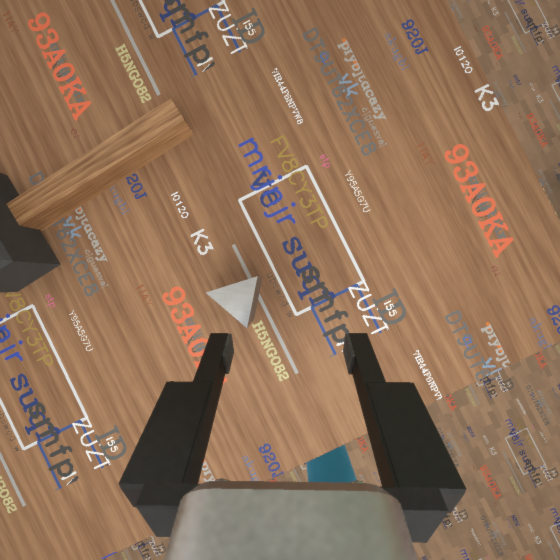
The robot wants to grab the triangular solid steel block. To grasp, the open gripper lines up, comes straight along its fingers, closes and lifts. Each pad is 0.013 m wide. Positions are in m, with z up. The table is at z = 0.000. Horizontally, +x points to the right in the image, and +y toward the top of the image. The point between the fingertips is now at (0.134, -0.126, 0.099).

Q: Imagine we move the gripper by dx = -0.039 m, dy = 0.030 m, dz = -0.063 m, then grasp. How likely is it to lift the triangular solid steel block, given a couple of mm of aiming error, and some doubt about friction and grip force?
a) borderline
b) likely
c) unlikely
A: b

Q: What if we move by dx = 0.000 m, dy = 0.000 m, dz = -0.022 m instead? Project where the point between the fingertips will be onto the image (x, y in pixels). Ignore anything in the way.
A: (288, 333)

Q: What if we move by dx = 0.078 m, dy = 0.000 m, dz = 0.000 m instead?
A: (434, 343)
